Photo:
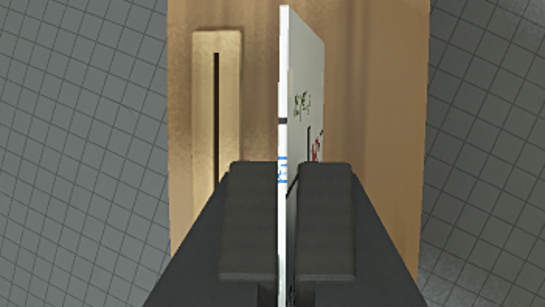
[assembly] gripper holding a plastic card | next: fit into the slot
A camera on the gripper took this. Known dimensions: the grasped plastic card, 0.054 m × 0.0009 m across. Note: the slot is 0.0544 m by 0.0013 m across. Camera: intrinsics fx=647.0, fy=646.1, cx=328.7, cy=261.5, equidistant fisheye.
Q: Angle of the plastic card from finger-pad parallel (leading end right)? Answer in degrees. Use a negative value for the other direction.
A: 4
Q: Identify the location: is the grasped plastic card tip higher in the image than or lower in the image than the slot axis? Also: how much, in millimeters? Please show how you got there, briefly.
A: Leading end at [320, 155], slot at [216, 164]
Gap along the axis ≈ 0.2 mm
Pushed straight in, it lands at [320, 155]
Its miss has a component of 7.5 px up in the image
Scale that way ≈ 4.07 px/mm
Offset = 7.5 / 4.07 = 1.8 mm
=> higher, 1.8 mm
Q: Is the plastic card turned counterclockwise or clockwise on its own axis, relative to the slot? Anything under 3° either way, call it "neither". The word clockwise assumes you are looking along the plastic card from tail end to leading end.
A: neither
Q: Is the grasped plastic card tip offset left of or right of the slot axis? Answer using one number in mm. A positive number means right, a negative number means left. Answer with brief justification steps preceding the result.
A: Leading end at [320, 155], slot at [216, 164]
Gap along the axis ≈ 0.2 mm
Pushed straight in, it lands at [320, 155]
Its miss has a component of 104.7 px right
Scale that way ≈ 4.11 px/mm
Offset = 104.7 / 4.11 = 25.5 mm
=> 25.5
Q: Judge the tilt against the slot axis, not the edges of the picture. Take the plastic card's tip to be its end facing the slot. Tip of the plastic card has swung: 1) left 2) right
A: 2
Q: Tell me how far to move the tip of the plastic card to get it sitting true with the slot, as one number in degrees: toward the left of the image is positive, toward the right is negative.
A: 4°
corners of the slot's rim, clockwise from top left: [213, 56], [218, 56], [220, 266], [215, 266]
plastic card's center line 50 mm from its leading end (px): [305, 192]
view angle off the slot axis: 11°
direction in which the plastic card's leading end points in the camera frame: [0.04, -0.28, 0.96]
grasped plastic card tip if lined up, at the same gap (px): [215, 164]
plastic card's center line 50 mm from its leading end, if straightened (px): [325, 192]
